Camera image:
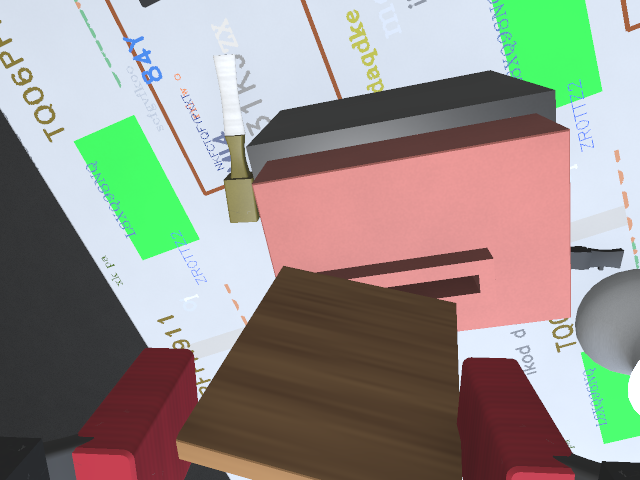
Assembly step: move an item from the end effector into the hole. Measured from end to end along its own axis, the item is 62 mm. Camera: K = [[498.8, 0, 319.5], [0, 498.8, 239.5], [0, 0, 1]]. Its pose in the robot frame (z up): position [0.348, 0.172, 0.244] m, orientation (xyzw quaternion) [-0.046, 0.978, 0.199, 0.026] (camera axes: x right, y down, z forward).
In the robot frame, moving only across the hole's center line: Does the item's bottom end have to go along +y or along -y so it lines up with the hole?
+y
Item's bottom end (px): [366, 290]
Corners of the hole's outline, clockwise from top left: [311, 297], [478, 274], [480, 292], [315, 314]
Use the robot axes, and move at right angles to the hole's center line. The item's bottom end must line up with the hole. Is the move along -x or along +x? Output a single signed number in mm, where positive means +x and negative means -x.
-9
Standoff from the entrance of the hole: 10 mm
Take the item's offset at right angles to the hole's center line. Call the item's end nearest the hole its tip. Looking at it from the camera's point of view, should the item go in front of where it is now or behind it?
behind
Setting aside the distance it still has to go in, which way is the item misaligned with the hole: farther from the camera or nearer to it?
Nearer
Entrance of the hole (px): [394, 295]
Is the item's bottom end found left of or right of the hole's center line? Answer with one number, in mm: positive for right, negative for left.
-8
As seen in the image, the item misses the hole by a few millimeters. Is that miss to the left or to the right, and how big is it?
To the left, 8 mm
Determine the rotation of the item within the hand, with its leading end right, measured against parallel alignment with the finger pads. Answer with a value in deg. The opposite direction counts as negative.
10
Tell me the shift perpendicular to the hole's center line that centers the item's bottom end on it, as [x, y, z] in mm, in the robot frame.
[-9.1, 5.9, 0.0]
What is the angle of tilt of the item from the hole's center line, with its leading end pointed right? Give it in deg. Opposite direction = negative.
9
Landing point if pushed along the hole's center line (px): [365, 273]
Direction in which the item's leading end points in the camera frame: [0.22, -0.42, 0.88]
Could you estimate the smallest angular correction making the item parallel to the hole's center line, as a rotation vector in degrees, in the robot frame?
[3, -9, 0]
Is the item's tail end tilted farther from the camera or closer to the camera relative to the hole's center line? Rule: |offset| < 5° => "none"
none
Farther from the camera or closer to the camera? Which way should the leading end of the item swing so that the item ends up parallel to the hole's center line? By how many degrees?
1° farther
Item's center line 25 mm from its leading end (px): [350, 346]
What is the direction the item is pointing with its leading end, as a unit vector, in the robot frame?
[-0.15, -0.05, -0.99]
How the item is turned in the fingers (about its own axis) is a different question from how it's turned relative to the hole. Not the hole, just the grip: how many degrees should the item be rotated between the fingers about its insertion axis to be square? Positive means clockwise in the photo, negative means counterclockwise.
-7°
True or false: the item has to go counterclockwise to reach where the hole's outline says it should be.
True.
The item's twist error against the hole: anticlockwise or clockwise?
The twist error is clockwise.
